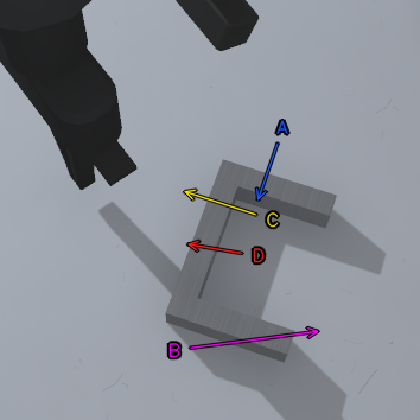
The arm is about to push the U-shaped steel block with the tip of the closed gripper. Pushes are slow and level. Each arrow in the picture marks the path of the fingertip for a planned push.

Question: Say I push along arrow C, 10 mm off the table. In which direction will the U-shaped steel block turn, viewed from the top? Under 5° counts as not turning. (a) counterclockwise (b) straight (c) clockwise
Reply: a
